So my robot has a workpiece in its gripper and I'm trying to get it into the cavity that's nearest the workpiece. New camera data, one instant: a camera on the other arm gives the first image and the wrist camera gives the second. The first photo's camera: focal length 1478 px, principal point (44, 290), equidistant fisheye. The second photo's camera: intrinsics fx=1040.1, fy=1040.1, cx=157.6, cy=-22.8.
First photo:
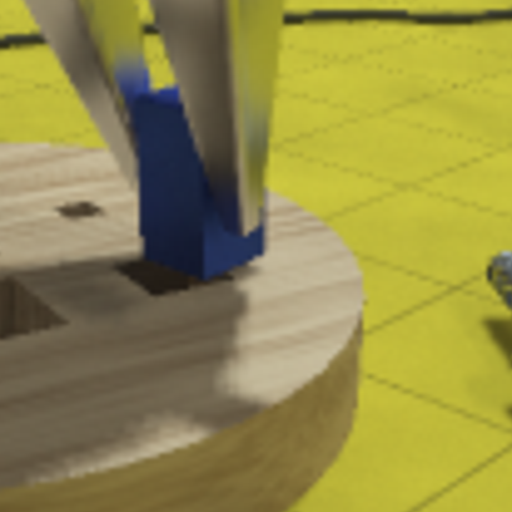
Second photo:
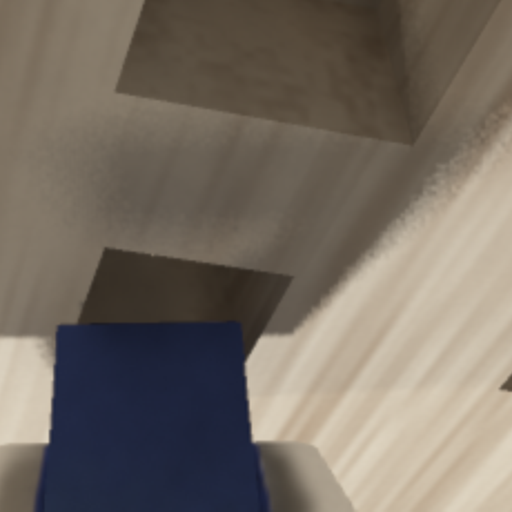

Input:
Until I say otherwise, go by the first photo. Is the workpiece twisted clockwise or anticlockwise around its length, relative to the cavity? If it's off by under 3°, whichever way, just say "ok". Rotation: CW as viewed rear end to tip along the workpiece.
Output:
anticlockwise
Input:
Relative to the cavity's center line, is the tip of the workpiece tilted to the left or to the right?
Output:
right
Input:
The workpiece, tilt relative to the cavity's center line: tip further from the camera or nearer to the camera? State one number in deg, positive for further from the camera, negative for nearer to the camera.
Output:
1
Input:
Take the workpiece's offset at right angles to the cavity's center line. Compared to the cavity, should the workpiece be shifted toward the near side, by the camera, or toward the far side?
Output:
Toward the near side, 2.2 mm.
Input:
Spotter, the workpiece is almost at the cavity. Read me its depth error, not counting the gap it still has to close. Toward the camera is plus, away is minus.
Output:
-2.2 mm
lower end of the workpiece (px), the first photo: (203, 257)
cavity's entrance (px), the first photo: (172, 272)
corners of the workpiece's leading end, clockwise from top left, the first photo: (145, 258), (203, 235), (262, 256), (203, 280)
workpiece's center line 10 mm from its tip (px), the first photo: (202, 203)
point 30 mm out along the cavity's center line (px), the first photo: (171, 103)
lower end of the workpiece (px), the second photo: (149, 372)
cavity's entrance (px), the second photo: (175, 317)
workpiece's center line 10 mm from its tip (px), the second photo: (151, 486)
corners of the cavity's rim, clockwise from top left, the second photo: (104, 247), (294, 276), (236, 379), (64, 355)
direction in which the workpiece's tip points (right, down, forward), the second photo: [-0.02, -0.59, 0.80]
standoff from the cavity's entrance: 1.8 mm
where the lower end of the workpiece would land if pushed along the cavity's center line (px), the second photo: (149, 352)
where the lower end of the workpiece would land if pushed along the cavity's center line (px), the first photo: (203, 267)
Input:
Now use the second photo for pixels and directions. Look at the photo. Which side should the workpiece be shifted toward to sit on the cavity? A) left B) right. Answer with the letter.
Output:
B
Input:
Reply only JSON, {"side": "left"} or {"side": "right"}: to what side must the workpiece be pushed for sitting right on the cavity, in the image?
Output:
{"side": "right"}
